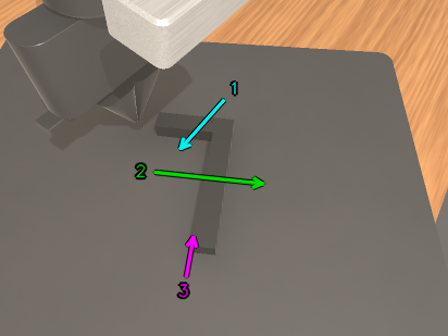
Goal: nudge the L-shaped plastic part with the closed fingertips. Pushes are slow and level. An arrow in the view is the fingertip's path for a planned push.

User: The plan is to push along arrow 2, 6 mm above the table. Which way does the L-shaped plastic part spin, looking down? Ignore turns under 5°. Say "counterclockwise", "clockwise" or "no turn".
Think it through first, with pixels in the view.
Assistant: The push goes from [155, 172] to [262, 183].
In the view, it goes mostly right.
The center of mass is at [206, 163].
The push's line passes below the center of mass.
Pushing right, below the center of mass, turns it counterclockwise.
Answer: counterclockwise
